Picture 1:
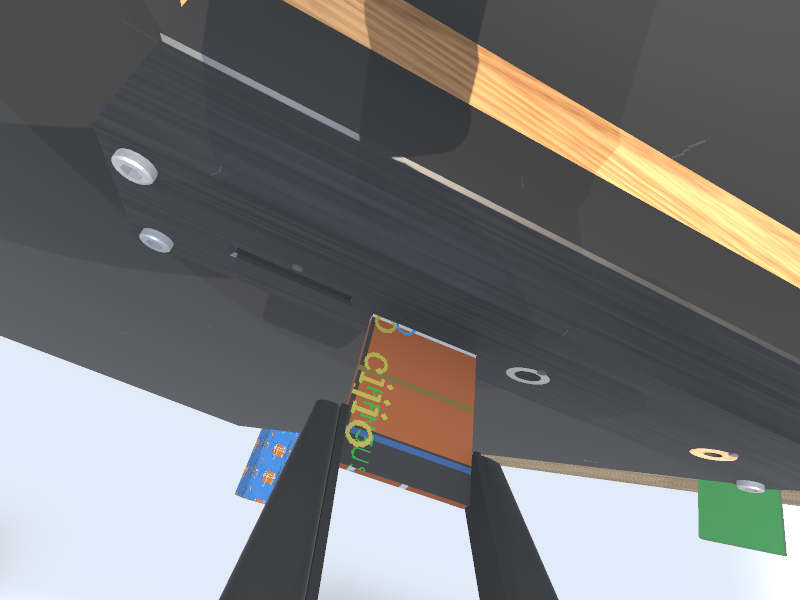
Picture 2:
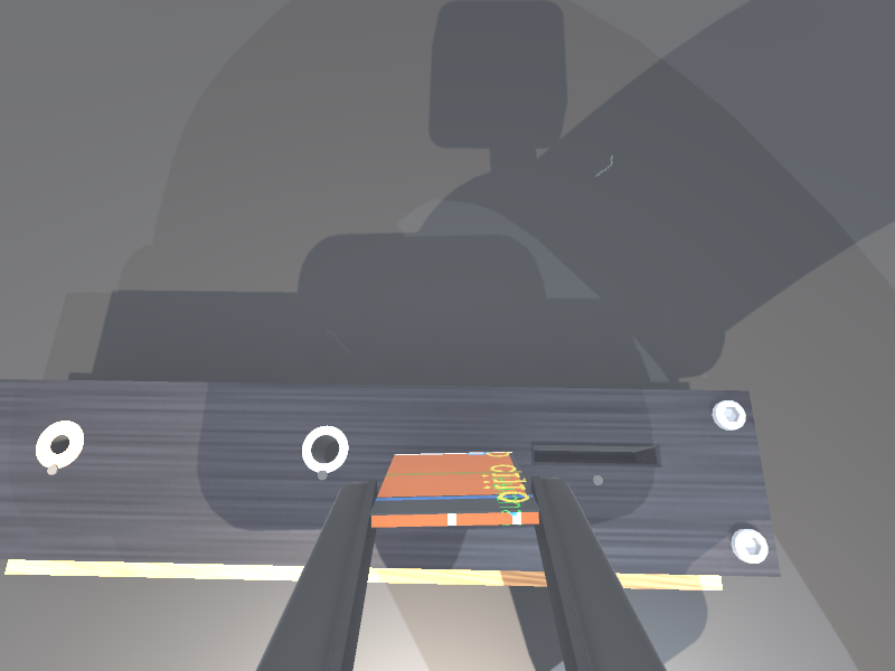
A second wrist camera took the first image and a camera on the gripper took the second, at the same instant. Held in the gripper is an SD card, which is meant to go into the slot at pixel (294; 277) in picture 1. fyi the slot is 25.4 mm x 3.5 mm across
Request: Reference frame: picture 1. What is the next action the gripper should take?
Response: Tilt the SD card's tail end 2° left and 20° away from the camera, pivoting on its leading end. Roll it 2° clockwise, as seen from its tail end. Move the SD card 29 mm left and 3 mm towards the camera. Then slide it straight in.
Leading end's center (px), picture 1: (423, 336)
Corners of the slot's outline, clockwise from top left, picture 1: (233, 247), (353, 298), (349, 304), (233, 255)
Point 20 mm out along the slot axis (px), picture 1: (253, 368)
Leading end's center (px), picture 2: (453, 457)
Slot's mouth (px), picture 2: (595, 454)
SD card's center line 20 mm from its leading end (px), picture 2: (454, 490)
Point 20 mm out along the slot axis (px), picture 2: (627, 443)
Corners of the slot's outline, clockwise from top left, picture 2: (534, 444), (656, 446), (658, 463), (534, 461)
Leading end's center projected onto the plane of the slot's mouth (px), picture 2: (453, 458)
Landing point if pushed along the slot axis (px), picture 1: (425, 330)
